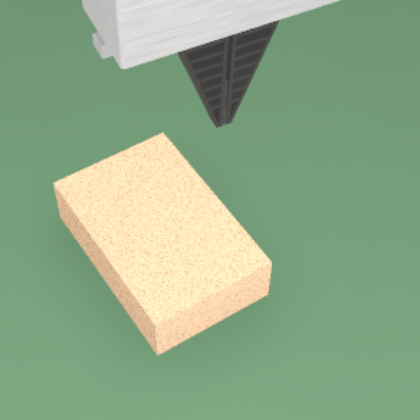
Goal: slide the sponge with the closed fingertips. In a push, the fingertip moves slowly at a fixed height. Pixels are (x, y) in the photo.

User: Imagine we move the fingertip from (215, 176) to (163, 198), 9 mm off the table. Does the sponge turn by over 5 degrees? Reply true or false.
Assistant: true
